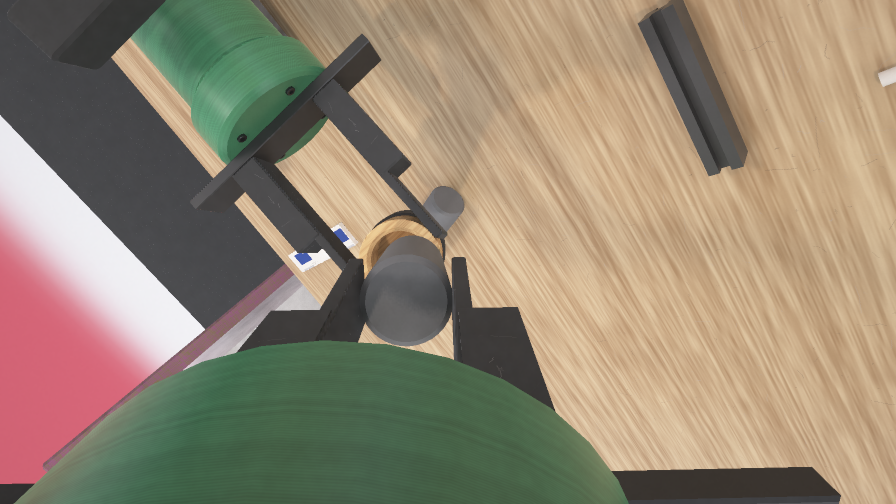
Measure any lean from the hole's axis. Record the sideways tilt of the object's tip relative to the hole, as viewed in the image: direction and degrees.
Left, 2°
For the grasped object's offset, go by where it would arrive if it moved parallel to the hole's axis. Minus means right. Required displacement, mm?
7.0 mm
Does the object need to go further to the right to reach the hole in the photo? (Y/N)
N
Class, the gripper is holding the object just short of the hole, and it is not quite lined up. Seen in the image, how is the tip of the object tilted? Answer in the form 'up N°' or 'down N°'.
down 2°
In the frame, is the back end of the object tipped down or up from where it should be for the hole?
up
